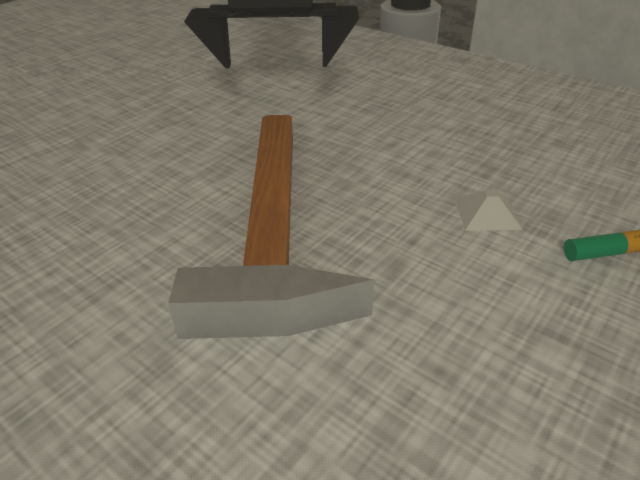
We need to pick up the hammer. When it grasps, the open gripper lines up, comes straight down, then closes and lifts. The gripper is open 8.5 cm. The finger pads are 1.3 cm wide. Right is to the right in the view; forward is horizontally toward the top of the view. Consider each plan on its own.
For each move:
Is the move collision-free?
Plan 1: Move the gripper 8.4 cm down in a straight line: No
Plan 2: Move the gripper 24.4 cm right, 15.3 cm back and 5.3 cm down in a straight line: Yes
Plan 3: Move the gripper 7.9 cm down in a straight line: No
